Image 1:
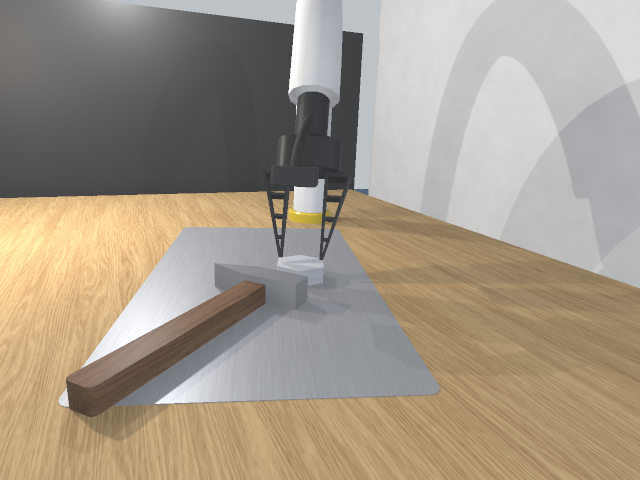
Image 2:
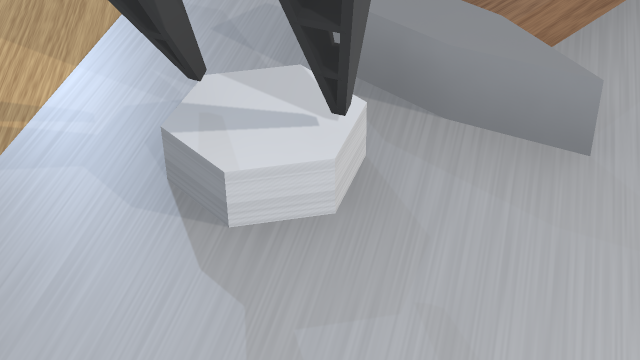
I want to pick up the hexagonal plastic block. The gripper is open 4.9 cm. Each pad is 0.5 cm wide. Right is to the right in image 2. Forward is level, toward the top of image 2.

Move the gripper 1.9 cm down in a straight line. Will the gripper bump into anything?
Yes.
